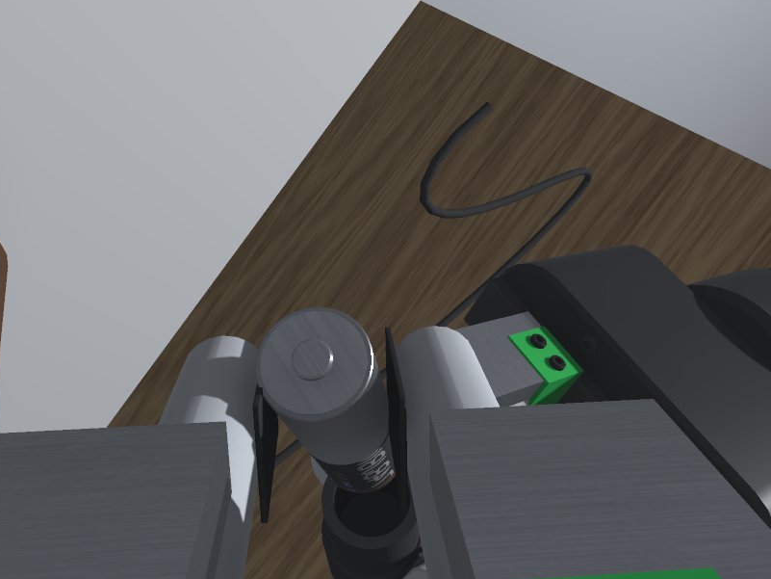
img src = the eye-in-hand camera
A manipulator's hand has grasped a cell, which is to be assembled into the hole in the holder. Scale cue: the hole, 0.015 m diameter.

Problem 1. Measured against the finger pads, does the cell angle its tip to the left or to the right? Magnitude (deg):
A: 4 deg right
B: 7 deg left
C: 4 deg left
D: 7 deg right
D
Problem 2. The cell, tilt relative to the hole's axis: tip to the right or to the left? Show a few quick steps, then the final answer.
Tip at (362,451)
50 mm back along its center line: (313,361)
If it were straight, that would be at (347,299)
The difference has a component of 39.1 px to the left
At about 8.26 px/mm, that's 39.1 / 8.26 = 4.7 mm
Its back end leans asin(4.7 / 50) = 5° that way, so its tip points to the right
Answer: right
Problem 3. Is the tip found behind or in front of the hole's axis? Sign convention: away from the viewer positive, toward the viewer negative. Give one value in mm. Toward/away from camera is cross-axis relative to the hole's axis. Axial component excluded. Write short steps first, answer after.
Tip at (362,451), hole at (371,497)
Gap along the axis ≈ 20.4 mm
Pushed straight in, it lands at (366,491)
Its miss has a component of 6.9 px away from the viewer
Scale that way ≈ 5.07 px/mm
Offset = 6.9 / 5.07 = 1.4 mm
Answer: 1.4
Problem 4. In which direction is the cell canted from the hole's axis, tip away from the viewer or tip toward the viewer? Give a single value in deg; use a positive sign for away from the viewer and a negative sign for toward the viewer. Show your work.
Tip at (362,451)
50 mm back along its center line: (313,361)
If it were straight, that would be at (347,299)
The difference has a component of 55.0 px toward the viewer
At about 7.16 px/mm, that's 55.0 / 7.16 = 7.7 mm
Its back end leans asin(7.7 / 50) = 9° that way, so its tip points away from the viewer
Answer: 9
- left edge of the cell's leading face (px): (322,456)
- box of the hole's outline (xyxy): [333, 460, 410, 536]
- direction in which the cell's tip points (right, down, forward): [0.09, 0.42, 0.90]
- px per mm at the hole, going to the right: 5.2
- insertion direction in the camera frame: [0.01, 0.57, 0.82]
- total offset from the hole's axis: 1.6 mm
